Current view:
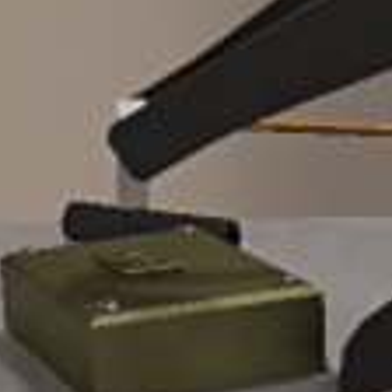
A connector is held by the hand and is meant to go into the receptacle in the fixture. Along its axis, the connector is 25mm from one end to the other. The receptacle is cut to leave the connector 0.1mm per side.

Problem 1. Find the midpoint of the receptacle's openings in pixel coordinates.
(136, 257)

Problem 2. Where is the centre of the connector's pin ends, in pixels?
(132, 224)

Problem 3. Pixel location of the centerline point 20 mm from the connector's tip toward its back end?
(131, 132)

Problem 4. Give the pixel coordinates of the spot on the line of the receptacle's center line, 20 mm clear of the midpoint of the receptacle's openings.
(131, 164)

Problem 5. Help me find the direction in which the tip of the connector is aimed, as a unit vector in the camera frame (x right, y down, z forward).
[0.05, 0.93, 0.37]

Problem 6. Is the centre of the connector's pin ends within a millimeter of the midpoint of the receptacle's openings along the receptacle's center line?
no

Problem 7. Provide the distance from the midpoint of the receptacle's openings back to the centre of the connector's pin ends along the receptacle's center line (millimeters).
8 mm

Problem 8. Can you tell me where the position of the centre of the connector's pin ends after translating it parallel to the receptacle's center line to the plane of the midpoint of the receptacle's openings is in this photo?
(135, 259)

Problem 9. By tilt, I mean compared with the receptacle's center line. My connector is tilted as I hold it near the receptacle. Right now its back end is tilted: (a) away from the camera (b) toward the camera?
b

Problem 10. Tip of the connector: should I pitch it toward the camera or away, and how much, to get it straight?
Toward, 8°

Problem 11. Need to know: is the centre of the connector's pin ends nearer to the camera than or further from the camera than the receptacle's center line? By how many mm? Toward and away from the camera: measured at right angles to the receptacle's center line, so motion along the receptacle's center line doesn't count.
Unclear from this view: somewhere between 6 mm nearer and 8 mm further. A closer look or another angle would help.

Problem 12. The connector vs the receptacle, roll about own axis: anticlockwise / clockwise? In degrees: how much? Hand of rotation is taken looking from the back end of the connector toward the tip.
Unclear from this view: probably between 39° clockwise and 8° clockwise. A closer look or another angle would help.

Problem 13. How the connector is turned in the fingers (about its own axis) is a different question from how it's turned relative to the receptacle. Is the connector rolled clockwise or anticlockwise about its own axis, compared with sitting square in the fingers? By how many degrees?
Hard to tell from this view: somewhere between 17° clockwise and 15° anticlockwise. I'd look again from closer, or from another side.

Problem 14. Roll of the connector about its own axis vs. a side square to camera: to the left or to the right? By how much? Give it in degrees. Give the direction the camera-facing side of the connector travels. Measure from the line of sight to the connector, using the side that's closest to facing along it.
Can't tell exactly from this view: probably between 26° left and 6° right. A closer look or another angle would help.
